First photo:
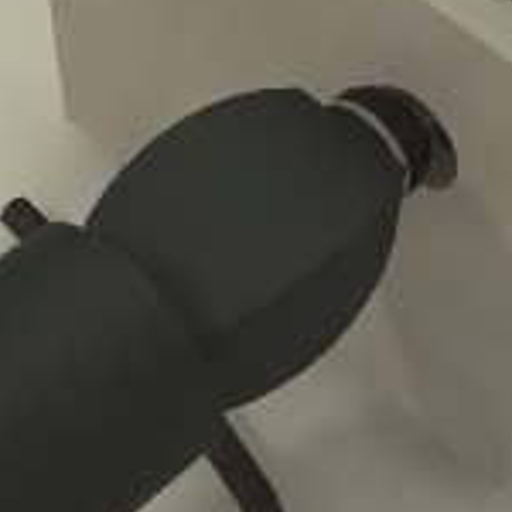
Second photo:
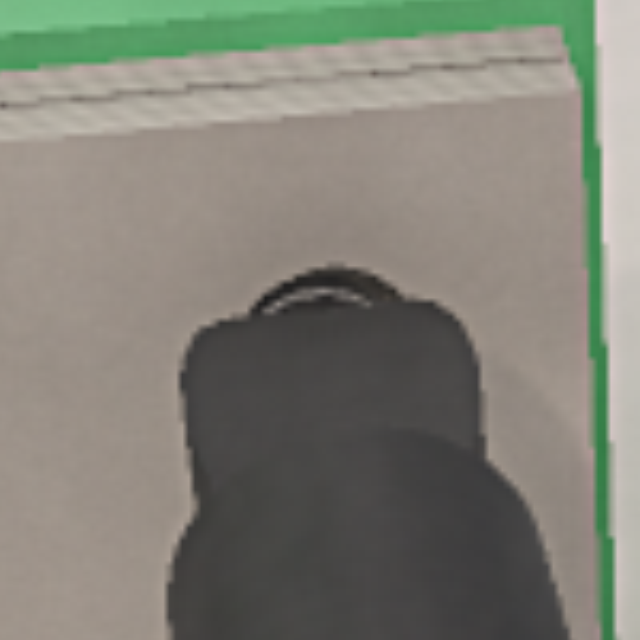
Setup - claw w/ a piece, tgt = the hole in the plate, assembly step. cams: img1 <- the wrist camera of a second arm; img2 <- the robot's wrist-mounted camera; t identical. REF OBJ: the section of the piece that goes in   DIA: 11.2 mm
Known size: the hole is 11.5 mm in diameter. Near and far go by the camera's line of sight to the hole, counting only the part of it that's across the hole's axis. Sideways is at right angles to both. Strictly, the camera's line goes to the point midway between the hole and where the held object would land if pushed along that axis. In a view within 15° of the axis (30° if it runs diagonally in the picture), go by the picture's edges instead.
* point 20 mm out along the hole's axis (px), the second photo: (354, 488)
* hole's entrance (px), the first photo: (411, 138)

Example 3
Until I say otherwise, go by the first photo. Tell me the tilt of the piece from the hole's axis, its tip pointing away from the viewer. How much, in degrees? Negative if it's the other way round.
2

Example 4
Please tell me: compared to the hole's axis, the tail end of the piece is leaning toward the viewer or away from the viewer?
toward
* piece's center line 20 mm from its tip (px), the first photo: (239, 249)
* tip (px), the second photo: (316, 334)
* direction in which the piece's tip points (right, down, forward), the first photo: [0.67, -0.53, 0.53]
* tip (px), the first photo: (392, 130)
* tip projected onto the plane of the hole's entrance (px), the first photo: (402, 122)
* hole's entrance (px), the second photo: (334, 335)
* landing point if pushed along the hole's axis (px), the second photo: (315, 324)

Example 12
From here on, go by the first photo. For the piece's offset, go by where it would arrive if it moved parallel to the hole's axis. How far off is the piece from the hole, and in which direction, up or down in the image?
1.7 mm up

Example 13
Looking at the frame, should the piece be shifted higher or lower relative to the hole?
Lower
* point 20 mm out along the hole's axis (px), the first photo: (257, 259)
